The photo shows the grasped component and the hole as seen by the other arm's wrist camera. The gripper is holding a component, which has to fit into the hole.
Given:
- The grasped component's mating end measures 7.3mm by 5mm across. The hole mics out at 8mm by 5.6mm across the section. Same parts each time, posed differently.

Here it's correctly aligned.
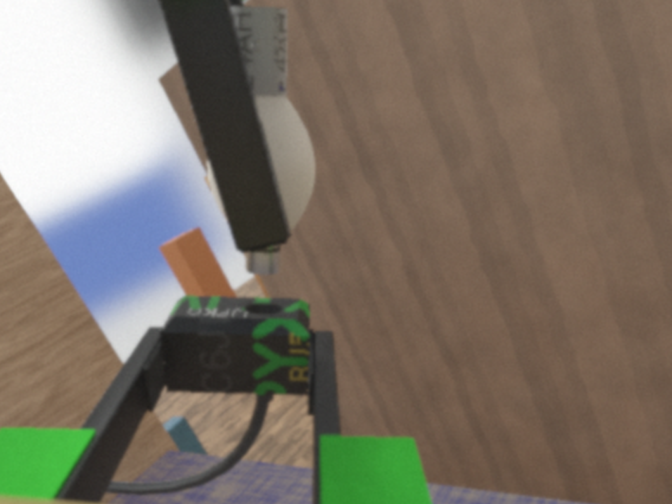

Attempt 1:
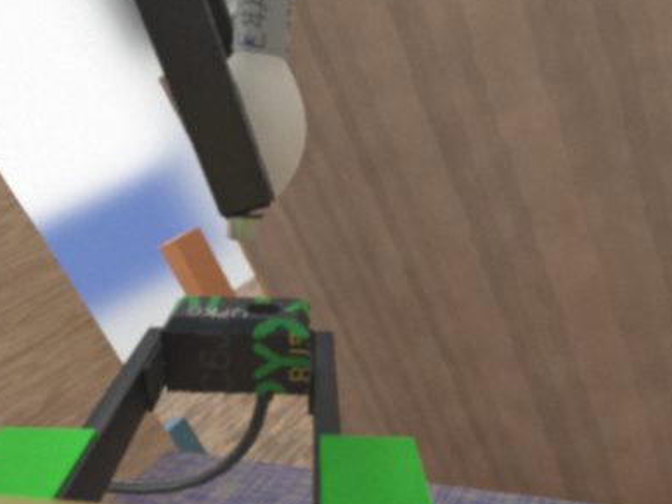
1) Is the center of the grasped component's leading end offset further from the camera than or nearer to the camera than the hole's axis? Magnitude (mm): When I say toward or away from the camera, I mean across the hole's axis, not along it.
1 mm further
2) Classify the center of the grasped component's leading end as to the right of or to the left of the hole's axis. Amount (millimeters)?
4 mm left
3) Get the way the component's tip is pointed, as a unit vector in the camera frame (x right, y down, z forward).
[-0.14, 0.91, 0.39]

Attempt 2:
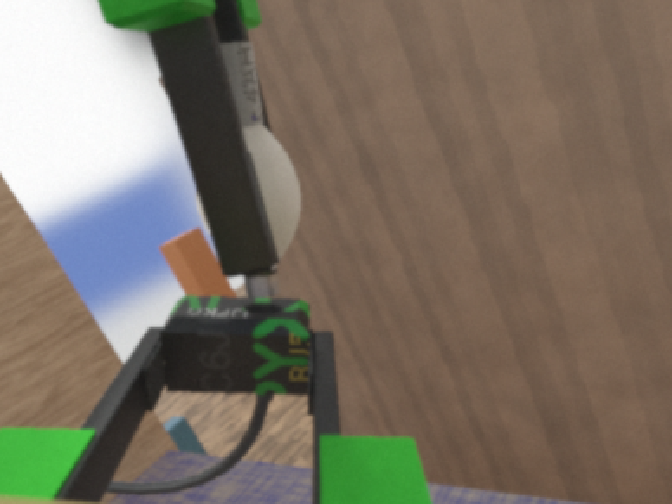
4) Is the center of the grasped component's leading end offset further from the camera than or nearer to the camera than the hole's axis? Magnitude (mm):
0 mm
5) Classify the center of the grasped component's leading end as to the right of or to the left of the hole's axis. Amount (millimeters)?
0 mm
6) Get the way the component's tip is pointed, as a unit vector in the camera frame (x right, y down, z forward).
[0.11, 0.88, 0.45]

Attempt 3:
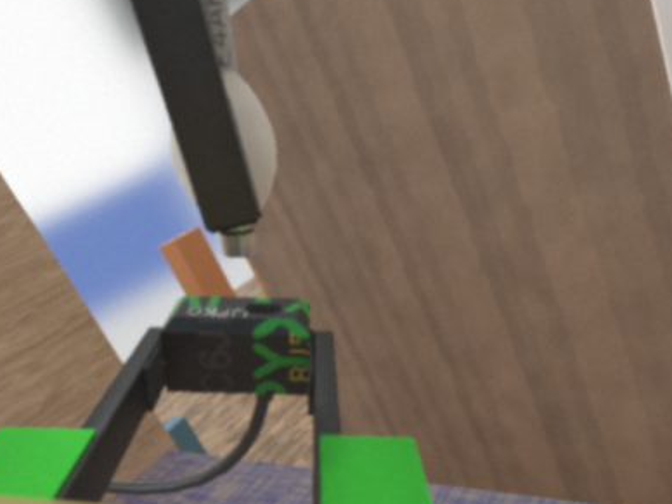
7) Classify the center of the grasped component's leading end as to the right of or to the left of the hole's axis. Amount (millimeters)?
5 mm left
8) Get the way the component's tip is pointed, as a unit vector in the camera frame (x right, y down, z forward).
[0.10, 0.88, 0.46]
